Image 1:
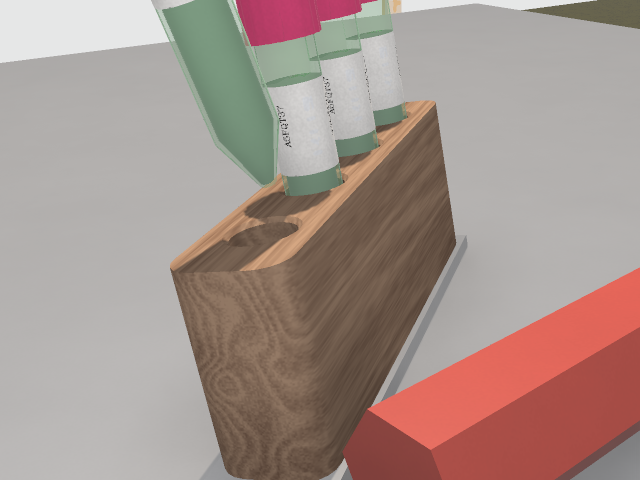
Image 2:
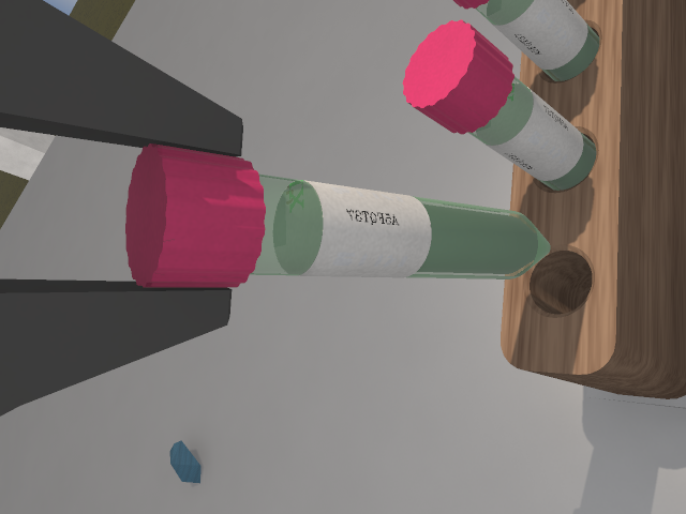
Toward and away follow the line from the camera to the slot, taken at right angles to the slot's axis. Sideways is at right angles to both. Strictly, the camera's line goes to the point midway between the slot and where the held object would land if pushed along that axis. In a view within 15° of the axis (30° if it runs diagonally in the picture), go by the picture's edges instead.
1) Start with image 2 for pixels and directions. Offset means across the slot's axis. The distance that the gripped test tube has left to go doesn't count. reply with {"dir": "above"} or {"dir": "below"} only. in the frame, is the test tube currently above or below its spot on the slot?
{"dir": "above"}

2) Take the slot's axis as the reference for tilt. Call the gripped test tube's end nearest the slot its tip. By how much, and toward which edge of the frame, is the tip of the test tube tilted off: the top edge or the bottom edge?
13° toward the top edge
